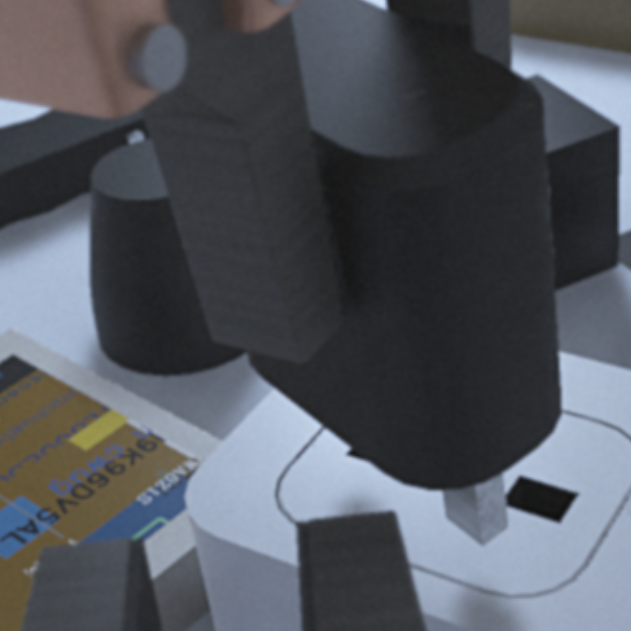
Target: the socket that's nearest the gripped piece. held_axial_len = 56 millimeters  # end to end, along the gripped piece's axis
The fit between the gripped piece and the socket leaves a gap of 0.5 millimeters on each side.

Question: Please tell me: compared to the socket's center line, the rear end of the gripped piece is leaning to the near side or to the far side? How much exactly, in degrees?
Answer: 4° to the near side
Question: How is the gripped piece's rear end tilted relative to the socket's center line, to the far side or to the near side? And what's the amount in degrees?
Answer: 4° to the near side
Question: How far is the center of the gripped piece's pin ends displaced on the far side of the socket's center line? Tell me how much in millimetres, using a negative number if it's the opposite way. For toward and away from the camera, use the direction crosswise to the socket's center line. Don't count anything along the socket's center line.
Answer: -5.6
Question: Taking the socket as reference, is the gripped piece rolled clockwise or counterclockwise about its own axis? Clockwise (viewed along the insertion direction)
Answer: Clockwise
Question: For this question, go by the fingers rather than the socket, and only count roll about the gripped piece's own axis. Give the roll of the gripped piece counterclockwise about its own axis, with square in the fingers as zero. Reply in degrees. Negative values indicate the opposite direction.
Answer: -21
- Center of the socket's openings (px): (459, 473)
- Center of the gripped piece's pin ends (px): (415, 477)
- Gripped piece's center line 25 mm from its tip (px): (389, 318)
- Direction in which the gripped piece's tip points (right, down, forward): [0.11, 0.76, 0.64]
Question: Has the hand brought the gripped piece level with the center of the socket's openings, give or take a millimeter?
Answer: No
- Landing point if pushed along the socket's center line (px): (418, 508)
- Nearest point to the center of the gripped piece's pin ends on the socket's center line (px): (457, 443)
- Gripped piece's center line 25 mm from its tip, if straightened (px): (398, 307)
